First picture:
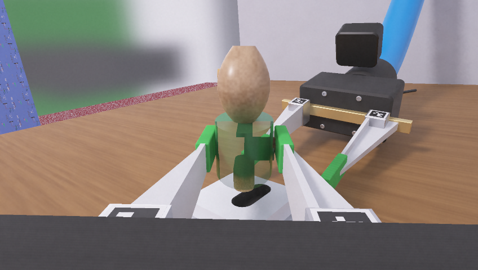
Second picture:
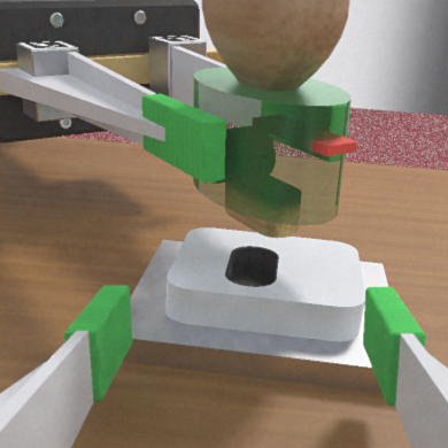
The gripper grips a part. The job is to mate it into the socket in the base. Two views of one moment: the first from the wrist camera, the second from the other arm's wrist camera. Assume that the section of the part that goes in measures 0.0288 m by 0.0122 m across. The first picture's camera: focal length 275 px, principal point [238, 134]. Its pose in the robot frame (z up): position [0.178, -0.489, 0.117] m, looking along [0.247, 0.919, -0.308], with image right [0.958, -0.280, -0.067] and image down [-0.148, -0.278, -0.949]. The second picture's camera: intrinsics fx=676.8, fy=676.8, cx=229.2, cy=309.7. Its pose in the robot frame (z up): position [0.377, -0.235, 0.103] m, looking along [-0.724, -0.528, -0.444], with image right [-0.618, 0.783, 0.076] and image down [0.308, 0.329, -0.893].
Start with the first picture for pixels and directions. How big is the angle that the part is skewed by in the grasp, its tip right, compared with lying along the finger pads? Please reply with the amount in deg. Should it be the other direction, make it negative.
0
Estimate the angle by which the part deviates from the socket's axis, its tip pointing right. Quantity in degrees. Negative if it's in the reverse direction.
-3
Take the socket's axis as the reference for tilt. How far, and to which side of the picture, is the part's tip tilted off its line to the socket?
3° to the left
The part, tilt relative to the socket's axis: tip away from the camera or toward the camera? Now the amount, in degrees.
Toward, 1°
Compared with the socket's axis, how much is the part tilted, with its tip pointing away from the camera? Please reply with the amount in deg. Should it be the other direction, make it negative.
-1
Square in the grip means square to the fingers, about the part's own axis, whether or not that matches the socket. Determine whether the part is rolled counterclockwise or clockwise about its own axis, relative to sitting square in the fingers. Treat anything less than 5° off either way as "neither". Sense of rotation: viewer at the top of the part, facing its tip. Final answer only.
neither
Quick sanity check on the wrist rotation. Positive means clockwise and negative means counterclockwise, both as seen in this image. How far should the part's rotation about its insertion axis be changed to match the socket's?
39°
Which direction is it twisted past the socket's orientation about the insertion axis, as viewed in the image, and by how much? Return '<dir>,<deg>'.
counterclockwise,39
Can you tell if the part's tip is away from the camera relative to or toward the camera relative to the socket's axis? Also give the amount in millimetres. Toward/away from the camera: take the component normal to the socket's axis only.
Toward, 3.6 mm
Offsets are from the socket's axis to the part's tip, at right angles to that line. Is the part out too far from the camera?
No
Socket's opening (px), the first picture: [251, 194]
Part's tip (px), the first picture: [244, 180]
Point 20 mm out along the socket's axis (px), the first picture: [250, 166]
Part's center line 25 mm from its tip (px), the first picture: [244, 142]
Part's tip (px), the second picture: [260, 221]
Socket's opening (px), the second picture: [252, 265]
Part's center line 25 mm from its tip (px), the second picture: [265, 136]
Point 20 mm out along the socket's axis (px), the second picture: [259, 199]
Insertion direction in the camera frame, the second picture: [-0.08, 0.89, 0.44]
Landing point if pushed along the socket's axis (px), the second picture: [256, 258]
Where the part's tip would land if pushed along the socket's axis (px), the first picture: [245, 198]
